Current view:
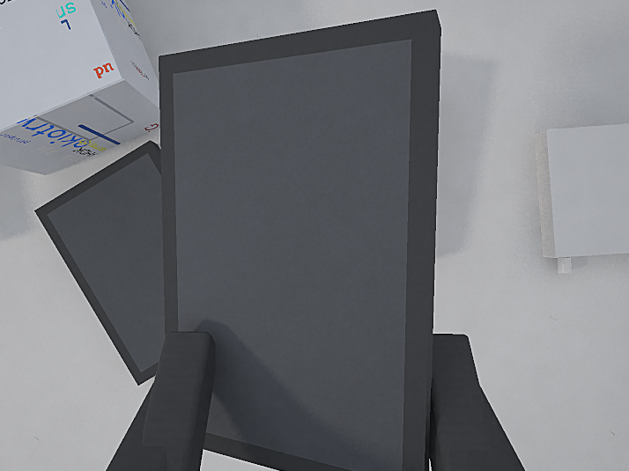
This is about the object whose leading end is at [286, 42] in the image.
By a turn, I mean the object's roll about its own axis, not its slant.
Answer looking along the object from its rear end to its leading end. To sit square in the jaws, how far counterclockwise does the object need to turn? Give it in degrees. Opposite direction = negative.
-22.1

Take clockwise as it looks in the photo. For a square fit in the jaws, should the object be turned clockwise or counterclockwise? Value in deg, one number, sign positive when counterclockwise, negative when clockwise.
-22.1

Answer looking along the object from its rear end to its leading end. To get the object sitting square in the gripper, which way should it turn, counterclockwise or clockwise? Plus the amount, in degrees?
22.1° clockwise

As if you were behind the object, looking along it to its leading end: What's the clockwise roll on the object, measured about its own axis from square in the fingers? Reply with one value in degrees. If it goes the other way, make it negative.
-22.1
